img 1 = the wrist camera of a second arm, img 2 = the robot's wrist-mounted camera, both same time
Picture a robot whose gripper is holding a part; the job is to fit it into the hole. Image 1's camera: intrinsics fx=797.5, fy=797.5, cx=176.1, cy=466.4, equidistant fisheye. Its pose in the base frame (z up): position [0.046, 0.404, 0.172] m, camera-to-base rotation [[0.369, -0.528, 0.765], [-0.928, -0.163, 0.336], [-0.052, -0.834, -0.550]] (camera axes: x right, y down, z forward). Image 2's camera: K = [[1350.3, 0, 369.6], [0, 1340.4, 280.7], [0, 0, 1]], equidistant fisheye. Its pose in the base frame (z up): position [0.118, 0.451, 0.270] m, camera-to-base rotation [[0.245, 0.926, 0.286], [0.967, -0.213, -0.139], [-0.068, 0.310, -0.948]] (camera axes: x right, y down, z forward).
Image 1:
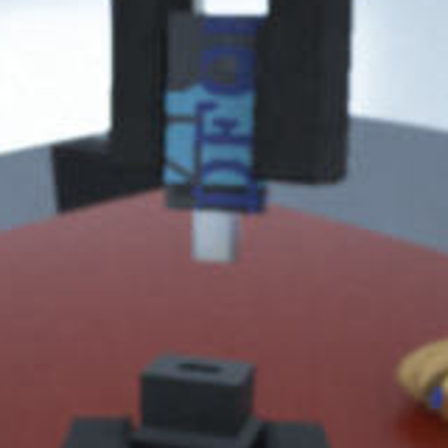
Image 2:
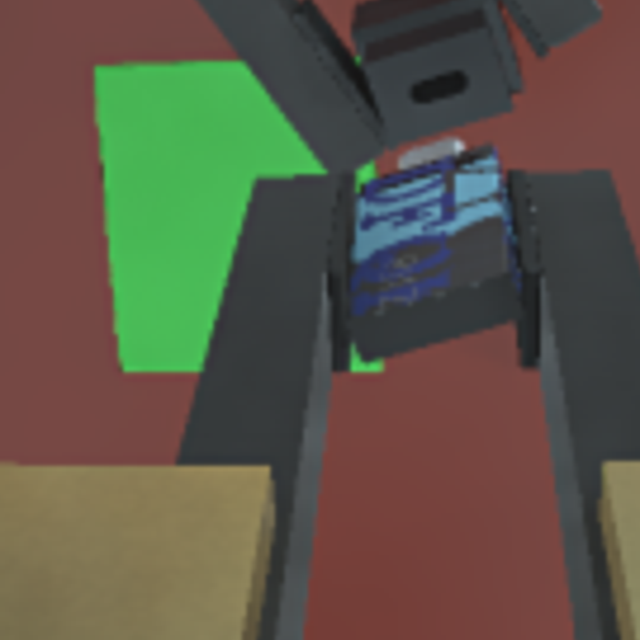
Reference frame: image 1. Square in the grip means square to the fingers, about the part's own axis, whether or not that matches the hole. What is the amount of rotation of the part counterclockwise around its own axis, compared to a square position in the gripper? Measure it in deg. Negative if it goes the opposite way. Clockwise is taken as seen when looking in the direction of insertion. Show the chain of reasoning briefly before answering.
Across its tip, its midline runs from [192, 257] to [237, 261]
Square in the fingers, that would run from [195, 256] to [234, 262]
So it's rolled about 18° counterclockwise
Final answer: +18
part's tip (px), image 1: [214, 259]
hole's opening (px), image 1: [199, 368]
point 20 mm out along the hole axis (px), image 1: [203, 230]
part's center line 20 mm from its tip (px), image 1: [218, 117]
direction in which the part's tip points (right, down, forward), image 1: [-0.02, 0.91, 0.42]
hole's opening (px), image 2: [439, 87]
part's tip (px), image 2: [432, 155]
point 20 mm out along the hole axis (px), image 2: [441, 153]
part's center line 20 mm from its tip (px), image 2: [433, 240]
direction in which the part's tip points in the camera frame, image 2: [0.04, -0.46, 0.89]
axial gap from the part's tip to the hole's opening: 15.8 mm
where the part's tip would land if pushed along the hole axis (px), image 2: [431, 103]
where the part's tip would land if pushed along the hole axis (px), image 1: [211, 366]
